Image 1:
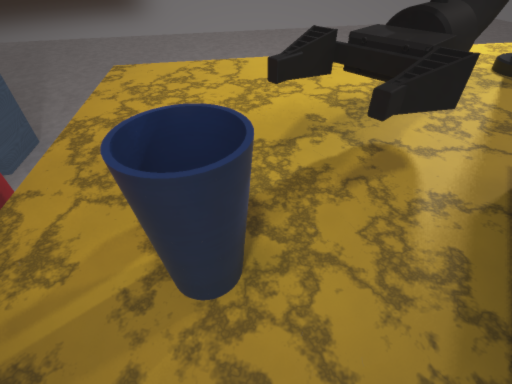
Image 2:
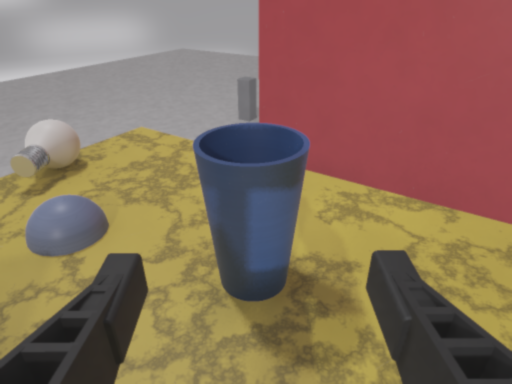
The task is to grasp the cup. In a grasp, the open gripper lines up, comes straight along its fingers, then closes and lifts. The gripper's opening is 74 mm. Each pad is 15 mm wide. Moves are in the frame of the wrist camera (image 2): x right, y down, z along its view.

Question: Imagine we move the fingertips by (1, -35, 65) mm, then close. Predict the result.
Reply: It slips out as the fingers close.

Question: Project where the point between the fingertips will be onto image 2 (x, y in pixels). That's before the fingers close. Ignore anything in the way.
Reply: (259, 174)

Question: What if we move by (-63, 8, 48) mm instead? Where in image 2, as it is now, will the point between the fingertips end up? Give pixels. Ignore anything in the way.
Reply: (121, 266)

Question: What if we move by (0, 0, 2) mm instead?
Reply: (256, 270)

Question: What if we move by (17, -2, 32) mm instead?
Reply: (296, 249)

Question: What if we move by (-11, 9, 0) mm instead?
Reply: (222, 300)

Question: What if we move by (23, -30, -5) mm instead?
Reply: (330, 179)

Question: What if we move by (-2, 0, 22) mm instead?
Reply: (250, 259)

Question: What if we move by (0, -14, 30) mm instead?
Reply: (256, 221)

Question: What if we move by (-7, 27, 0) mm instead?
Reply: (236, 352)
